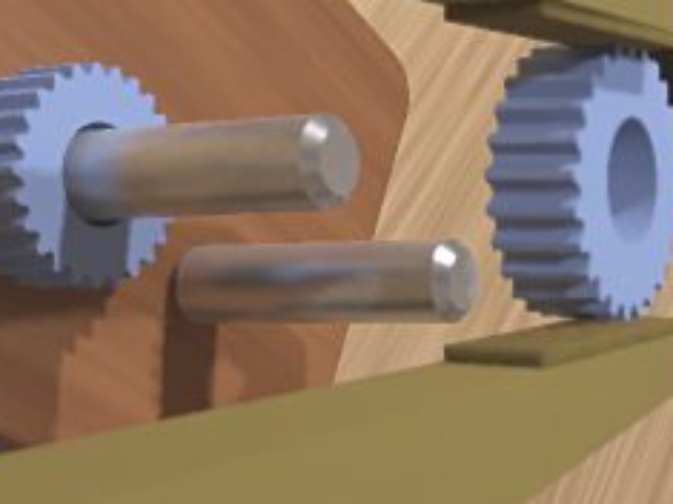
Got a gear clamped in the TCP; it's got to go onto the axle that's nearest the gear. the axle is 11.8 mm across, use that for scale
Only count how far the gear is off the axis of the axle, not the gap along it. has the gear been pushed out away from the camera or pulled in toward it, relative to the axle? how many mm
pulled in toward the camera, 3.3 mm
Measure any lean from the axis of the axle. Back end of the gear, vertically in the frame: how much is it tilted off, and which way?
2.4°, down
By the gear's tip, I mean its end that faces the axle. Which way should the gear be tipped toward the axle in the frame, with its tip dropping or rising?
dropping
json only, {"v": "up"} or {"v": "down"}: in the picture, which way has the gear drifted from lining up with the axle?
{"v": "down"}
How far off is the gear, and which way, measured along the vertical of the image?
3.6 mm toward the bottom
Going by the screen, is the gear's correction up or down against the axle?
The correction is up on the screen.
